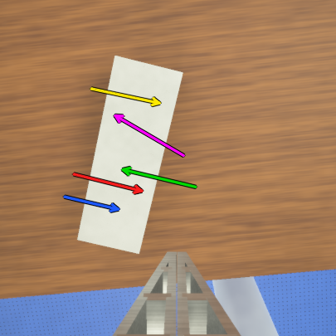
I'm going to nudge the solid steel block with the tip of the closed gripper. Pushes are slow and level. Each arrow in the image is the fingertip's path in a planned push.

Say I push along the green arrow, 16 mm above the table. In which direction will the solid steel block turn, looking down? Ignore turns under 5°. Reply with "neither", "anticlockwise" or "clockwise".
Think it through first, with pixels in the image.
The push goes from [195, 186] to [122, 169].
In the image, it goes mostly left.
The center of mass is at [132, 153].
The push's line passes below the center of mass.
Pushing left, below the center of mass, turns it clockwise.
Answer: clockwise
